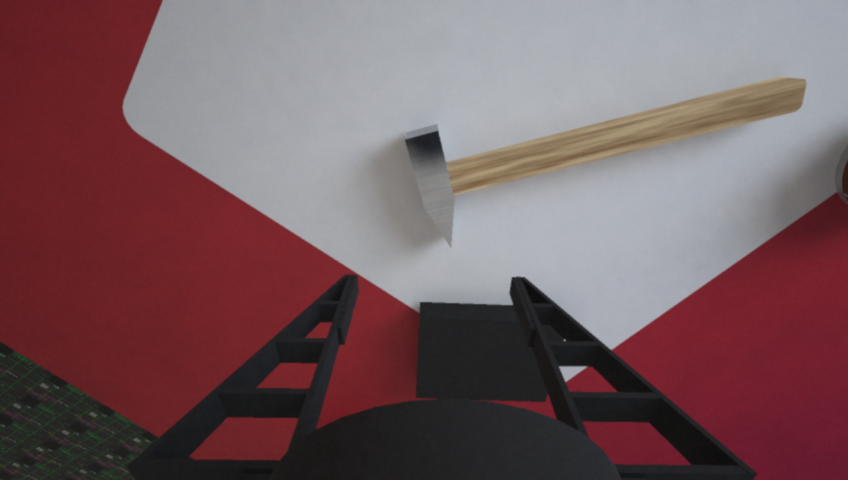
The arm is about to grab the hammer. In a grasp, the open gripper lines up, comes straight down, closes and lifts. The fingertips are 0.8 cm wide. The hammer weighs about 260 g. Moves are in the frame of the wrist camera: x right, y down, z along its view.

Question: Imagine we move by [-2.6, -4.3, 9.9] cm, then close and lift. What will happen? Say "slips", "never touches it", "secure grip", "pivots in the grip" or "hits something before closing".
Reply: hits something before closing

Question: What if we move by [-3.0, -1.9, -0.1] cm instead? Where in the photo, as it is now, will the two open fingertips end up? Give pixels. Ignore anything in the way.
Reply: [284, 237] and [437, 239]

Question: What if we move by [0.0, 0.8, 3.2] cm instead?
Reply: [370, 292] and [494, 294]

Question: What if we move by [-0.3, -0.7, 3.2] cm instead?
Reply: [364, 262] and [489, 263]

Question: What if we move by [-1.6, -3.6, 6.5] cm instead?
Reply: [350, 209] and [455, 210]
